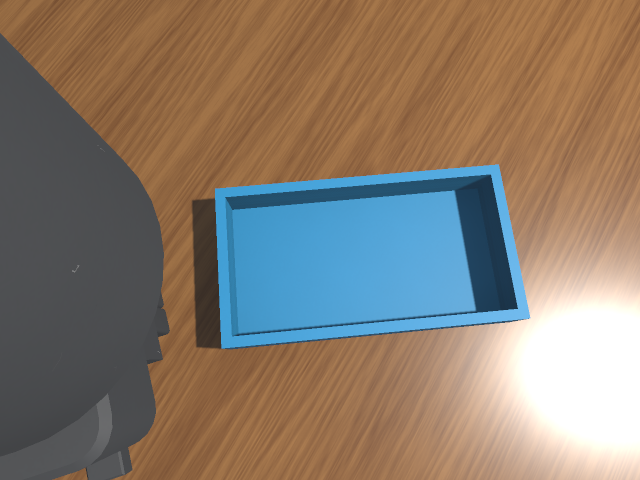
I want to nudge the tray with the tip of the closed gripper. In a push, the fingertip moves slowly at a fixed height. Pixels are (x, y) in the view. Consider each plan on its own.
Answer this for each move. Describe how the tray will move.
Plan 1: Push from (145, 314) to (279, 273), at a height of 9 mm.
It slides along with almost no turn.
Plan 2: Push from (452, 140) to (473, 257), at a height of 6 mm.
It slides, and turns clockwise by about 30° (seen from above).
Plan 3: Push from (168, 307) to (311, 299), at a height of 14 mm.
It slides, and turns counterclockwise by about 15° (seen from above).
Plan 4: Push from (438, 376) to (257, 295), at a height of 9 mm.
It slides, and turns clockwise by about 20° (seen from above).
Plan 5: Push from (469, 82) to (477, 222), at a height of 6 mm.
It slides, and turns clockwise by about 20° (seen from above).
